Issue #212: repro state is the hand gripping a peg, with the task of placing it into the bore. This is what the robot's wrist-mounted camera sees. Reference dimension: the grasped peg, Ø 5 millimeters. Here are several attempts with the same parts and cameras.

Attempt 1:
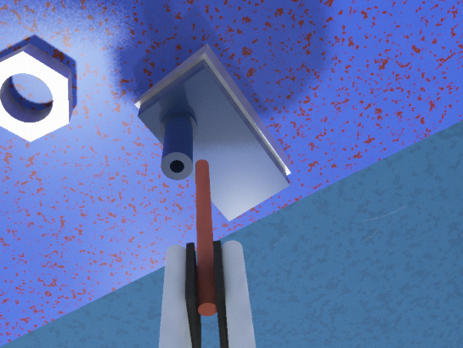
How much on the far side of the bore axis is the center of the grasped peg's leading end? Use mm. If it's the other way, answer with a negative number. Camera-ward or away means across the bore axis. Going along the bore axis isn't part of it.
-2
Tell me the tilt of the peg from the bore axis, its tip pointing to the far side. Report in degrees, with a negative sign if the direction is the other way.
-2
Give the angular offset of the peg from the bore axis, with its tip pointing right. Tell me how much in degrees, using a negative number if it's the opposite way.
0
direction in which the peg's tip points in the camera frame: [-0.06, -0.60, 0.80]

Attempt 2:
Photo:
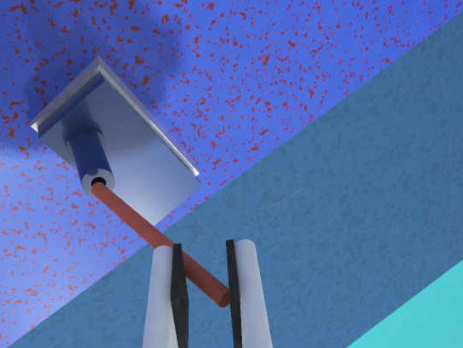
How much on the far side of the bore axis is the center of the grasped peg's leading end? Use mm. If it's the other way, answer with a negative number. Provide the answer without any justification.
-2
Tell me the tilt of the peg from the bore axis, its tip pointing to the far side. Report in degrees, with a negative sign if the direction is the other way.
-3
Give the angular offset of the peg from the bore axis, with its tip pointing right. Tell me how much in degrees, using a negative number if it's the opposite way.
-19
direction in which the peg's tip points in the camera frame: [-0.64, -0.44, 0.63]

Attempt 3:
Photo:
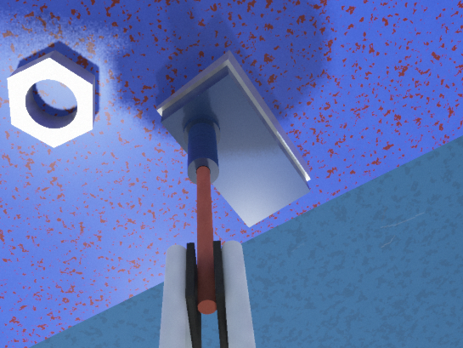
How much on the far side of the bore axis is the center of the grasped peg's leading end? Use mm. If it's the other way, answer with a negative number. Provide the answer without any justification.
0
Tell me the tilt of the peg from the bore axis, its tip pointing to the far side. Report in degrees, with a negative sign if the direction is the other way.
0
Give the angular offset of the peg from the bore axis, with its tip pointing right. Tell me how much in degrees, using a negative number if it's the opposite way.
0
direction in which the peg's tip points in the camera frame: [-0.05, -0.56, 0.83]

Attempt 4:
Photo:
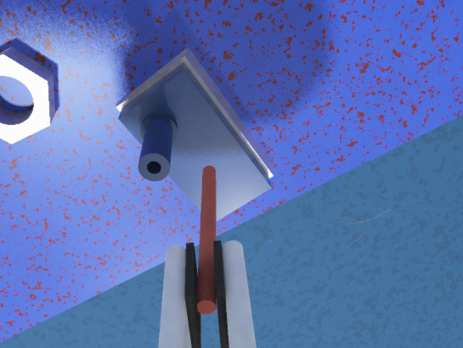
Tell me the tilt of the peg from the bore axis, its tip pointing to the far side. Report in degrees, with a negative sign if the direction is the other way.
0
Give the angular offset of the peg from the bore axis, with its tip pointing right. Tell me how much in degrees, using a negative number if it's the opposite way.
2
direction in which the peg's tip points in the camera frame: [-0.01, -0.56, 0.83]

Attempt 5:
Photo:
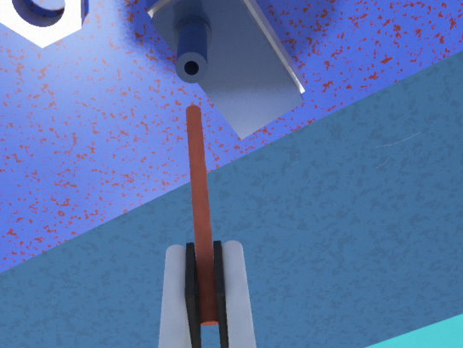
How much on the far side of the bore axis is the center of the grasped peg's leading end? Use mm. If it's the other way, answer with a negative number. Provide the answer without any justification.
2
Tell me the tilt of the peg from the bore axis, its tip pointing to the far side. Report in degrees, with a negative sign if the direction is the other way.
-24
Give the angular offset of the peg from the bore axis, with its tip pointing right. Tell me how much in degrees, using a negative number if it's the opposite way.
-5
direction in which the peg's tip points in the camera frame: [-0.09, -0.90, 0.43]

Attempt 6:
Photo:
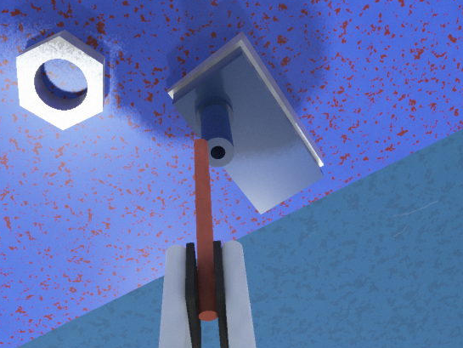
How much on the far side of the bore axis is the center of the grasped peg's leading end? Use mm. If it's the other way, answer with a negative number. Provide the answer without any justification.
-4
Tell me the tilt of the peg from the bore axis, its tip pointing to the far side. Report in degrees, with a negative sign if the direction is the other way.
-13
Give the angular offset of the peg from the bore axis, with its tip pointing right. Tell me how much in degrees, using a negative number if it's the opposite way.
0
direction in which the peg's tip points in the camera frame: [-0.06, -0.73, 0.68]

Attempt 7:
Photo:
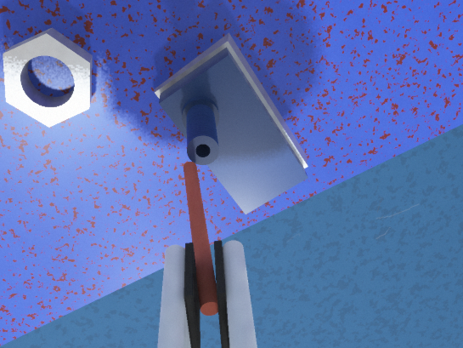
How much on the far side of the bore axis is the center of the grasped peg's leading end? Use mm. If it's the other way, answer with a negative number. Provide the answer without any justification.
5
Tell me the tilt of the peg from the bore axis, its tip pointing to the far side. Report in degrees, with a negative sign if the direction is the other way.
-3
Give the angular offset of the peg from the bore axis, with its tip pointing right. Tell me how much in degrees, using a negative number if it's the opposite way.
-4
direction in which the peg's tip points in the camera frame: [-0.13, -0.59, 0.80]

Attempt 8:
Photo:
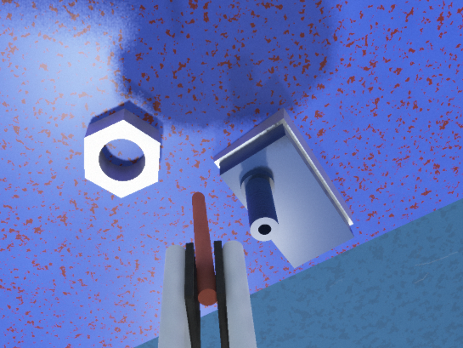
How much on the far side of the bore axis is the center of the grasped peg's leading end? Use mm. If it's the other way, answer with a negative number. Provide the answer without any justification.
-18
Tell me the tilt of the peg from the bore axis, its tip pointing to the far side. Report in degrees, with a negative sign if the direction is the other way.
11
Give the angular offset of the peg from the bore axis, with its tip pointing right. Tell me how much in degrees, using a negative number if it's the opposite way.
-4
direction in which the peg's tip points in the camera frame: [-0.08, -0.38, 0.92]
